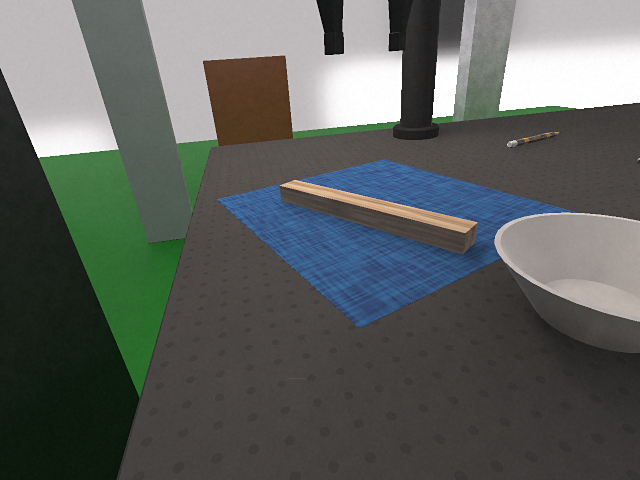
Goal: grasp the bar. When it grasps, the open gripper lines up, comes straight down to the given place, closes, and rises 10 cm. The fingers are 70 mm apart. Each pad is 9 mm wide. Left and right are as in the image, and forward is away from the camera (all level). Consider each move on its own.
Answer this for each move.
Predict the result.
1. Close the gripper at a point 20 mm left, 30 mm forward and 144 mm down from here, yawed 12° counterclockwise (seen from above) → It's held firmly, and lifts cleanly.
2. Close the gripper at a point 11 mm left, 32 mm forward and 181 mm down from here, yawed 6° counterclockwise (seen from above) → A finger hits the table on the way in.
